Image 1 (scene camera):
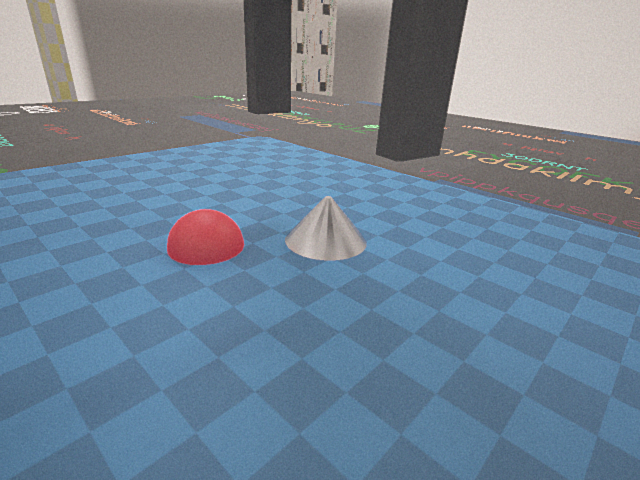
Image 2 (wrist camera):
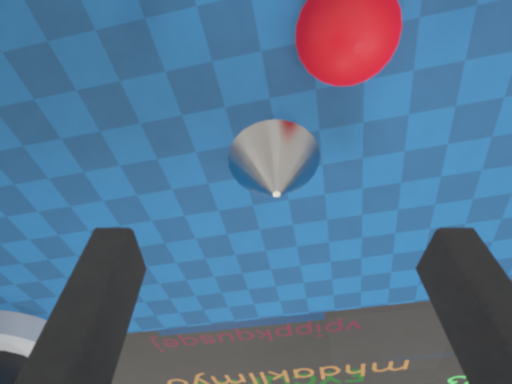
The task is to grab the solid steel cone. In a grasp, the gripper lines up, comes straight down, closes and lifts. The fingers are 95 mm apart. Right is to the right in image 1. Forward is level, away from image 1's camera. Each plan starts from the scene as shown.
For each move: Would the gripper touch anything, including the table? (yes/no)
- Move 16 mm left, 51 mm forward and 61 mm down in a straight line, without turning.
yes
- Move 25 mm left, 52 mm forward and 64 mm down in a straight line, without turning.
yes
